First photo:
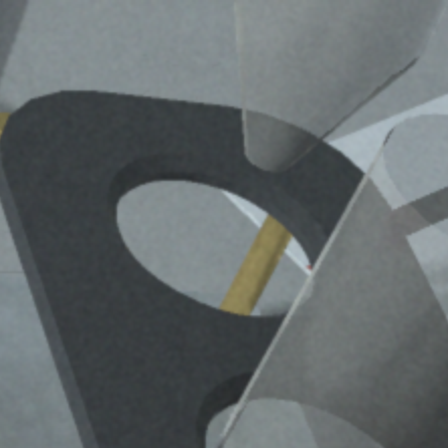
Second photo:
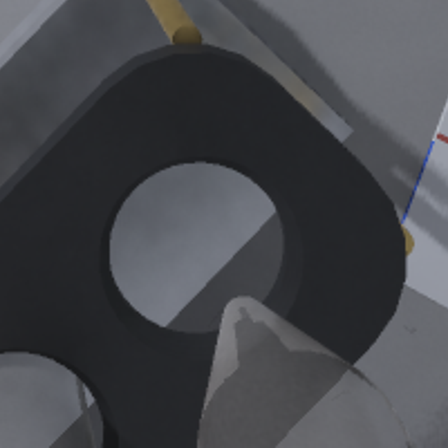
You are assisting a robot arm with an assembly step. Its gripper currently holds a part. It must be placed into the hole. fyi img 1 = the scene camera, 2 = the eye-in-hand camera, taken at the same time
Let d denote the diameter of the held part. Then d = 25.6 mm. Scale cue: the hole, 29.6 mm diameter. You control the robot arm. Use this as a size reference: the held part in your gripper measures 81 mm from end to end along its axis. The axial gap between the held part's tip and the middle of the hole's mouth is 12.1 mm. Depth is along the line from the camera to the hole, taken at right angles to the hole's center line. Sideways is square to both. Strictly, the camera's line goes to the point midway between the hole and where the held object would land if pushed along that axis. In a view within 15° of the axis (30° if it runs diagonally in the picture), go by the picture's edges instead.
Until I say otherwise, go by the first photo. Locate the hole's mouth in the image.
(222, 232)
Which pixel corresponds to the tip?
(267, 156)
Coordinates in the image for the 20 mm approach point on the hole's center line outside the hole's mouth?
(281, 116)
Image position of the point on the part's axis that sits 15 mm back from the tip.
(307, 64)
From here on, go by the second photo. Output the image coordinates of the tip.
(244, 318)
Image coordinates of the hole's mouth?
(201, 258)
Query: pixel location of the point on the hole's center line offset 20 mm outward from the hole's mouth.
(245, 360)
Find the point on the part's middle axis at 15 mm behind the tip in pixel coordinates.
(279, 402)
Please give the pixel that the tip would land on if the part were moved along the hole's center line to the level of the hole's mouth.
(218, 260)
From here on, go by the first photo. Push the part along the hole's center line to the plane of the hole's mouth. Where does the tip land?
(232, 225)
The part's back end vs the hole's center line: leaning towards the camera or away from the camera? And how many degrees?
3 degrees towards
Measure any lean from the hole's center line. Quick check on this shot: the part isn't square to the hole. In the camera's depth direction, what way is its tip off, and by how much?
Away from the camera, 3°
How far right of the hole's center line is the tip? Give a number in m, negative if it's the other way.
+0.0008
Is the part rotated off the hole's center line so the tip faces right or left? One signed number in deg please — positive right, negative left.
+3
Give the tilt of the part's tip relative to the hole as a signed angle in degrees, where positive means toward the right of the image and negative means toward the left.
+3°
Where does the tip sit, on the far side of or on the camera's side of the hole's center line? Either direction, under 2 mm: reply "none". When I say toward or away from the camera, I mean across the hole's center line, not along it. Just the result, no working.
far side
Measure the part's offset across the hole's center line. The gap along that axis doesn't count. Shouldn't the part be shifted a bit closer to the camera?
Yes
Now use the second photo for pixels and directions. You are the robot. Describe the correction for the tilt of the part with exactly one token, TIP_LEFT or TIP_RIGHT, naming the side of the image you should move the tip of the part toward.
TIP_LEFT
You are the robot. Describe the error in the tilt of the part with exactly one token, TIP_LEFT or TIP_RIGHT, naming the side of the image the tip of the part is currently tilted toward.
TIP_RIGHT
